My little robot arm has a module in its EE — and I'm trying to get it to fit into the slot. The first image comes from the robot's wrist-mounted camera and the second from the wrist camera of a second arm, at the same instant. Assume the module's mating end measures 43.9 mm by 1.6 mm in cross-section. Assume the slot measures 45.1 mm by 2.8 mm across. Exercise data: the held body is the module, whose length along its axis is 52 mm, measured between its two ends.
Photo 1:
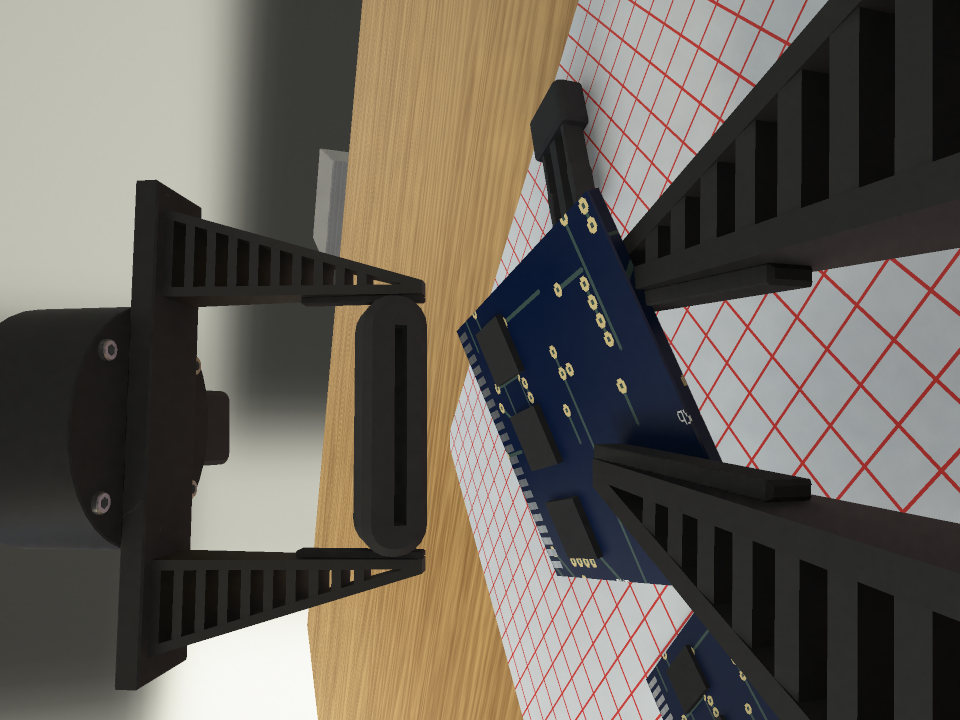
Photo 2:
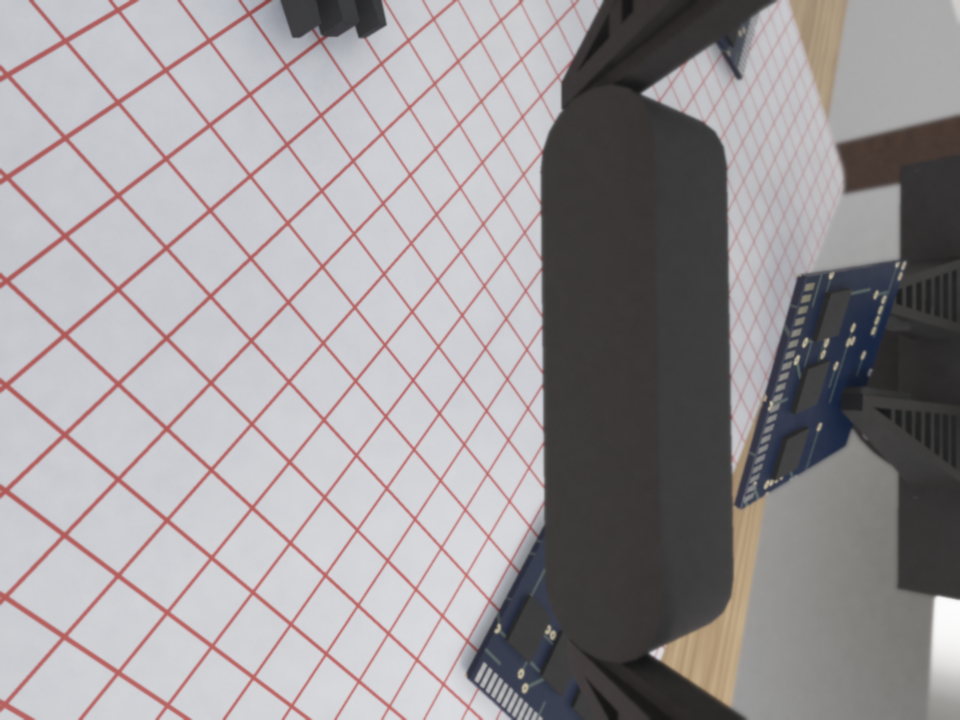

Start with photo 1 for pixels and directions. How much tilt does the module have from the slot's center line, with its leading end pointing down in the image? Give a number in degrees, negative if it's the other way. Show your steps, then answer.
Leading end at (509, 449)
50 mm back along its center line: (670, 385)
If it were straight, that would be at (673, 459)
The difference has a component of 73.8 px up in the image
At about 9.85 px/mm, that's 73.8 / 9.85 = 7.5 mm
Its rear end leans asin(7.5 / 50) = 9° that way, so its leading end points down in the image
Final answer: 9
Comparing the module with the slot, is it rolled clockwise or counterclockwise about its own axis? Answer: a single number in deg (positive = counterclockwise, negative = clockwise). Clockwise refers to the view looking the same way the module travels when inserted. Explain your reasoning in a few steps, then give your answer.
Across its leading end, its midline runs from (460, 331) to (560, 572)
Matched to the slot, that would run from (501, 325) to (517, 583)
So it's rolled about 20° counterclockwise
Final answer: 20
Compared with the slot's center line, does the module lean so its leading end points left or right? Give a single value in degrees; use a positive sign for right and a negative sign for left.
0
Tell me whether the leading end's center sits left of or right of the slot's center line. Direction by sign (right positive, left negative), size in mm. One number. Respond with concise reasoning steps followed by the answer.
Leading end at (509, 449), slot at (400, 423)
Gap along the axis ≈ 45.3 mm
Pushed straight in, it lands at (443, 445)
Its miss has a component of 43.0 px right
Scale that way ≈ 4.32 px/mm
Offset = 43.0 / 4.32 = 10.0 mm
Final answer: 10.0
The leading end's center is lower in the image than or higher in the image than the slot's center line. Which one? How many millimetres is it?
4.8 mm lower
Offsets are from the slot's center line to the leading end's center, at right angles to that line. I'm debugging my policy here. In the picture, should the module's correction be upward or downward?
Upward
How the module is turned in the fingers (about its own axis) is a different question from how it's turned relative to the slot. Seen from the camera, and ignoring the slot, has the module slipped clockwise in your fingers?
No
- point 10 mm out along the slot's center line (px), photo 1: (409, 423)
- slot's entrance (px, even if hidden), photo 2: (672, 371)
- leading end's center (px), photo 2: (767, 398)
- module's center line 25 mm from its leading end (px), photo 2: (824, 375)
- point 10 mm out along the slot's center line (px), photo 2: (715, 371)
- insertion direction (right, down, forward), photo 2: [-0.74, -0.01, -0.68]
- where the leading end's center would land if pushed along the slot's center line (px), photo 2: (606, 409)
